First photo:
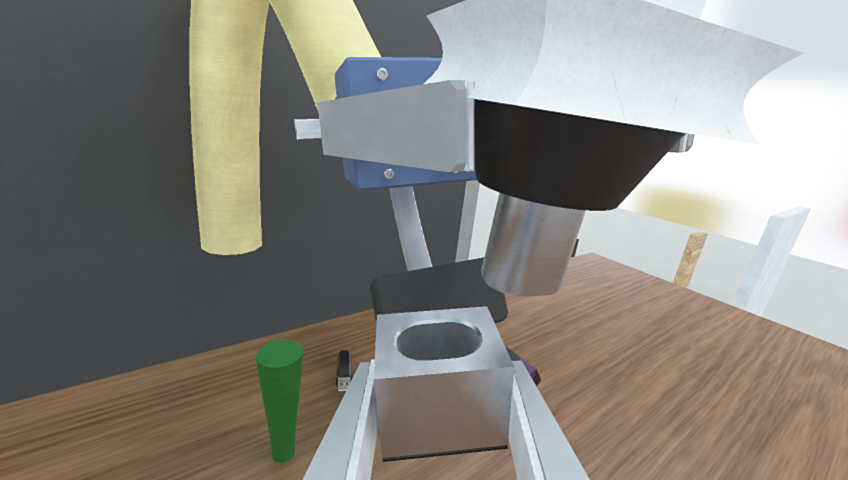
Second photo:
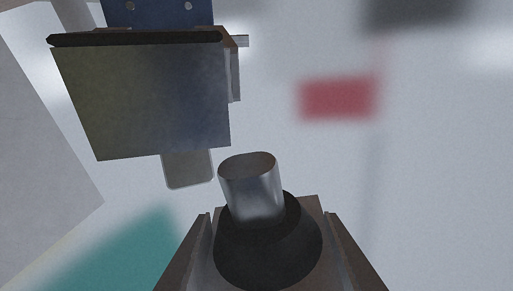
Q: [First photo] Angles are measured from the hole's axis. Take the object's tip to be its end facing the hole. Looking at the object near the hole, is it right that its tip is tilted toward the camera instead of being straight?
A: Yes

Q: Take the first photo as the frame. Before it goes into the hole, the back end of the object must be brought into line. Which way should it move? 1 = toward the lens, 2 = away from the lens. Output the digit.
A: 1

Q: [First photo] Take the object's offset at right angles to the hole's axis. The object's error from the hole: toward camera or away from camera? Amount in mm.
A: Away from camera, 7.5 mm.

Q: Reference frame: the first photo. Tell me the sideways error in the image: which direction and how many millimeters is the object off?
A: Right, 20.6 mm

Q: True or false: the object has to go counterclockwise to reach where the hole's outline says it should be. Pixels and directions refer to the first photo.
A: False.

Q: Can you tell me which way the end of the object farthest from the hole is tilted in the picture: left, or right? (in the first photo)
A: Right

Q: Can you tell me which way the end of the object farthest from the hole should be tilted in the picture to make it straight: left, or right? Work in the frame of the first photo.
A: Left
